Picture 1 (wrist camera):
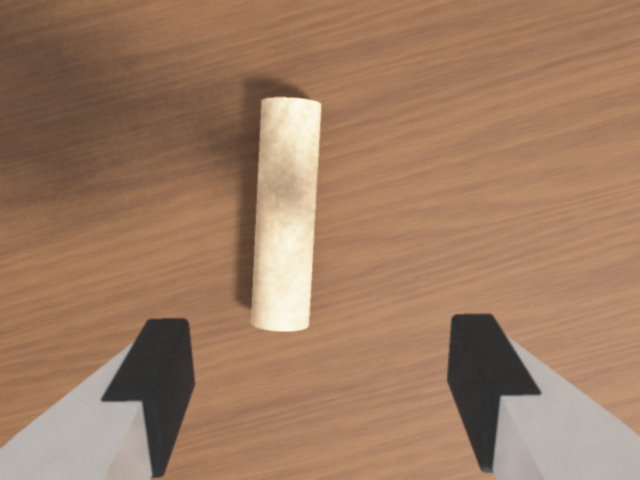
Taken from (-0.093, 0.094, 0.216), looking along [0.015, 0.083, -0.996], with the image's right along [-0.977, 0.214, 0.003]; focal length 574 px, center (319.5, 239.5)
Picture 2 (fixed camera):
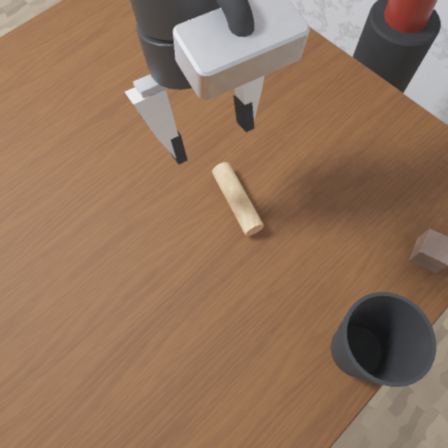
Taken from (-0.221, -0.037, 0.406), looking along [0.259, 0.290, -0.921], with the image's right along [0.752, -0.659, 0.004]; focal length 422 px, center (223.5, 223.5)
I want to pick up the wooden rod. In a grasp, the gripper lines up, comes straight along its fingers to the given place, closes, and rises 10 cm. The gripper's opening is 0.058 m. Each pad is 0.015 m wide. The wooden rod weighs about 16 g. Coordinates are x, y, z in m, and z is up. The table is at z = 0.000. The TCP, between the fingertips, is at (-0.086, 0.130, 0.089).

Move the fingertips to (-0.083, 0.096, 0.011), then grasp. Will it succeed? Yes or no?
Yes

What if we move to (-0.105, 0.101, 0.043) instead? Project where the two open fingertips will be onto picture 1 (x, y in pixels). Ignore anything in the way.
(266, 205) and (458, 202)

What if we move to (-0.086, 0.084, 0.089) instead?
(144, 154) and (407, 150)

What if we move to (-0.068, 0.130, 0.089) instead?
(114, 369) and (369, 366)

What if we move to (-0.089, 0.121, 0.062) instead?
(219, 291) and (432, 288)

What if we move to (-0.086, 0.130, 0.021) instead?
(235, 297) and (403, 295)
